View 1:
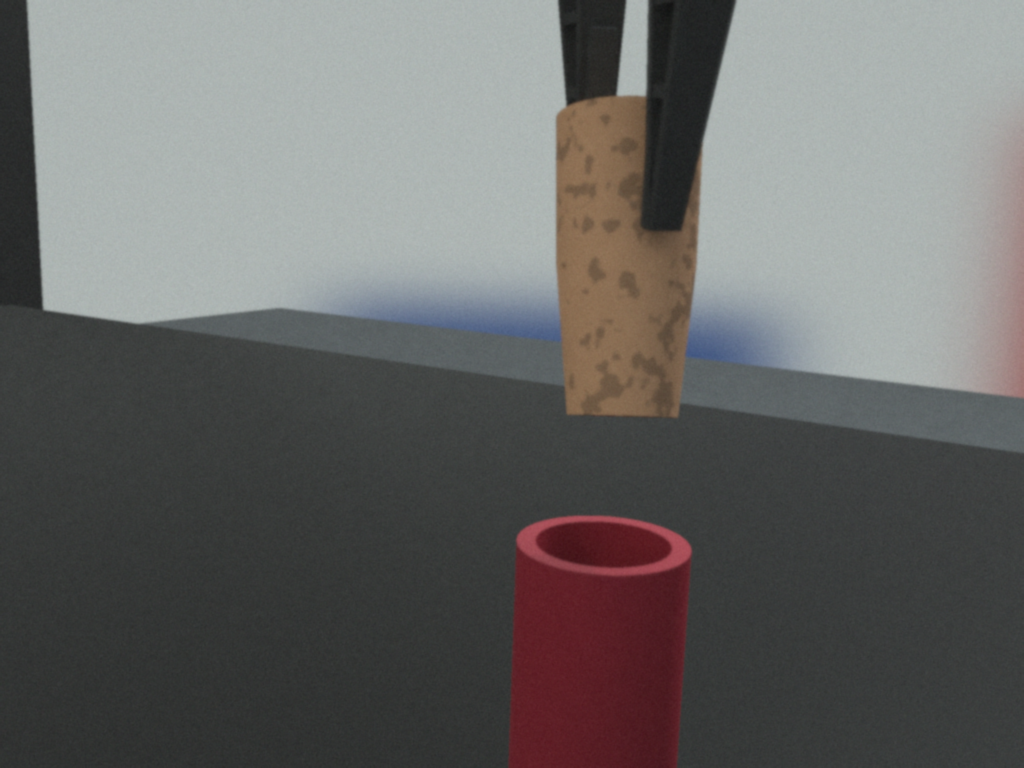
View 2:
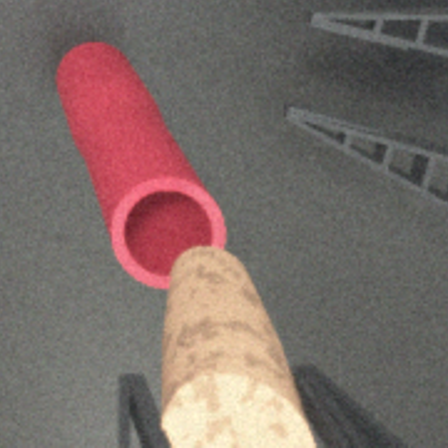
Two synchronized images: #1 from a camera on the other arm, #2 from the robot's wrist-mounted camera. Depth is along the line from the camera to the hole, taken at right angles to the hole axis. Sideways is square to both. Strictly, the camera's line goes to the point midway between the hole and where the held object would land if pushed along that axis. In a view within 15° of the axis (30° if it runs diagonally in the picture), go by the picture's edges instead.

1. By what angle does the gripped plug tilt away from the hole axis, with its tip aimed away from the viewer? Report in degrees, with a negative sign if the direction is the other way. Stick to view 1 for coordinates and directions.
-13
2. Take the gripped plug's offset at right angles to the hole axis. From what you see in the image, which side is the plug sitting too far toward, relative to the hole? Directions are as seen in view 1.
The right
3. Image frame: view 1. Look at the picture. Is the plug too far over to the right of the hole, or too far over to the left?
right
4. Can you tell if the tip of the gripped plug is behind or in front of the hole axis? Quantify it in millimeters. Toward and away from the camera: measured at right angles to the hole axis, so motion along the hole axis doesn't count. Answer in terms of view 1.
3.1 mm in front
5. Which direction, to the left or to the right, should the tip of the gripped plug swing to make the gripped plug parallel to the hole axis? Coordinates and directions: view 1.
Left
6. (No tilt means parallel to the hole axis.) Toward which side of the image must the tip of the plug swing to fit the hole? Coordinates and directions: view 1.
Left
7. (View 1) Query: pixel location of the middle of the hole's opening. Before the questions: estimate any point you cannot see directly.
(603, 543)
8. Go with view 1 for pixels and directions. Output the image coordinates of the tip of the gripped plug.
(621, 416)
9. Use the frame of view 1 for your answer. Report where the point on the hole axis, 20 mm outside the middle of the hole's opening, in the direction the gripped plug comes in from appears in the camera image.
(609, 419)
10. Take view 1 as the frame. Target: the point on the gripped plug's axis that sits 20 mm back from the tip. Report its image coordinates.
(625, 284)
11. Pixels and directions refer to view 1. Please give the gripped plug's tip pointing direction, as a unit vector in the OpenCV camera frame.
[-0.03, 1.00, -0.04]
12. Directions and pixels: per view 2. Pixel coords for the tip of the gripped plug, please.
(210, 285)
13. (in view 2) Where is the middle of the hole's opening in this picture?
(168, 233)
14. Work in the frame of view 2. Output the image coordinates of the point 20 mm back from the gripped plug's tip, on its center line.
(220, 344)
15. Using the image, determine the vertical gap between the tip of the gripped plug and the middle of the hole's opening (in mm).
21.4
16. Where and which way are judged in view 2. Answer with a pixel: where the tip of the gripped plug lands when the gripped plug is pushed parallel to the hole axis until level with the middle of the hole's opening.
(182, 231)
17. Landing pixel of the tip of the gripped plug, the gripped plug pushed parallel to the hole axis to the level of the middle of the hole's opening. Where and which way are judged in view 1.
(614, 550)
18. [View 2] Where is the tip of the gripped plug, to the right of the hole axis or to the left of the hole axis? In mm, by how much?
3.5 mm right
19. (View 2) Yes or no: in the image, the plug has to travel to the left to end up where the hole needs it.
Yes
